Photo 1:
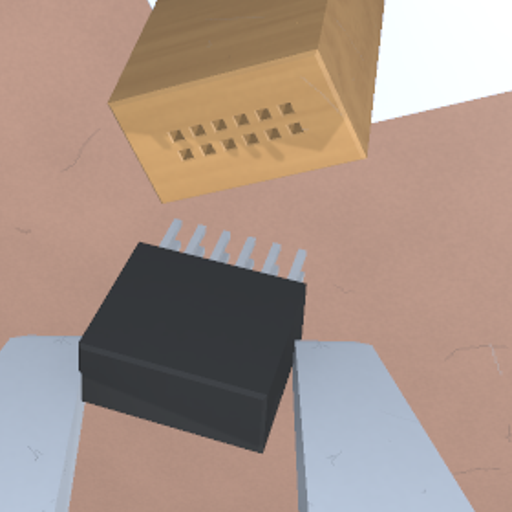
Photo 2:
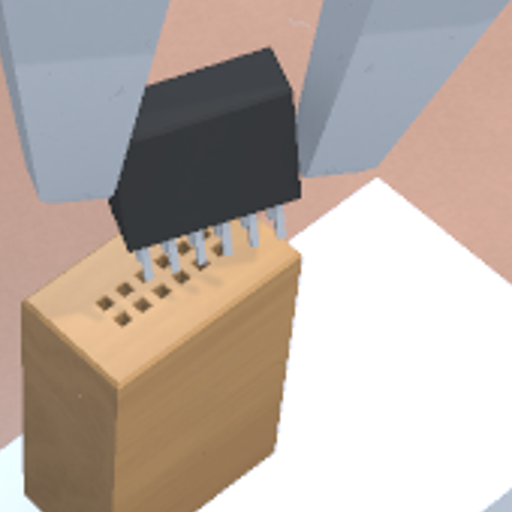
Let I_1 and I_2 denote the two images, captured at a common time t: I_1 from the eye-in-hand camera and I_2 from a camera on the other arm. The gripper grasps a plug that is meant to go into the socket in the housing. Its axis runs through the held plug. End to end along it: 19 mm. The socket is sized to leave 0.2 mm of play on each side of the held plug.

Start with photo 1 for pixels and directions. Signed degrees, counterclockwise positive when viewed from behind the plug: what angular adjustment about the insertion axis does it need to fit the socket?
+25

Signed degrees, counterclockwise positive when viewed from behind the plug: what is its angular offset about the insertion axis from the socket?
-25
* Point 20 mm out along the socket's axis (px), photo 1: (191, 280)

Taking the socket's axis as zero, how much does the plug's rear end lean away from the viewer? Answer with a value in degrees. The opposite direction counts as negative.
-4

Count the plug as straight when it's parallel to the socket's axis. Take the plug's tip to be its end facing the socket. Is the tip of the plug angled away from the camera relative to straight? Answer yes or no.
yes

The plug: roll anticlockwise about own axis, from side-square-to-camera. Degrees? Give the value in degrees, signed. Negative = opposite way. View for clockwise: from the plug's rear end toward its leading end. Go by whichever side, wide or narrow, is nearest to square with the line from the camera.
17

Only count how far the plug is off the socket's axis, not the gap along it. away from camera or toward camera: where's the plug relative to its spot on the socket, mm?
away from camera, 5.0 mm
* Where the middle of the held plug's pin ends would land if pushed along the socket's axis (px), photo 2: (204, 314)
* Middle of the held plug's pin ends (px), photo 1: (238, 248)
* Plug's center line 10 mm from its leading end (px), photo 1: (205, 320)
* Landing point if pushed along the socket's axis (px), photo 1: (256, 178)
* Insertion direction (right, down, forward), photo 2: [0.05, 0.48, 0.87]
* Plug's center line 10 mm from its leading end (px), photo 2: (200, 171)

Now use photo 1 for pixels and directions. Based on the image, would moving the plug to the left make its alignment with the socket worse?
No

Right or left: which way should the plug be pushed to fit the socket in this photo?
It should be pushed to the left.

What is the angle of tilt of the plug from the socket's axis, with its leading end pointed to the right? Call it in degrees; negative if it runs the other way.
8

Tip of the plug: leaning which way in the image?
Right
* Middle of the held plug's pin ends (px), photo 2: (210, 247)
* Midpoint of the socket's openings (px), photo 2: (162, 276)
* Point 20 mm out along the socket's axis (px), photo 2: (171, 136)
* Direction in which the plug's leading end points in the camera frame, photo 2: [0.19, 0.53, 0.83]
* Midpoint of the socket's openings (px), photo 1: (234, 133)
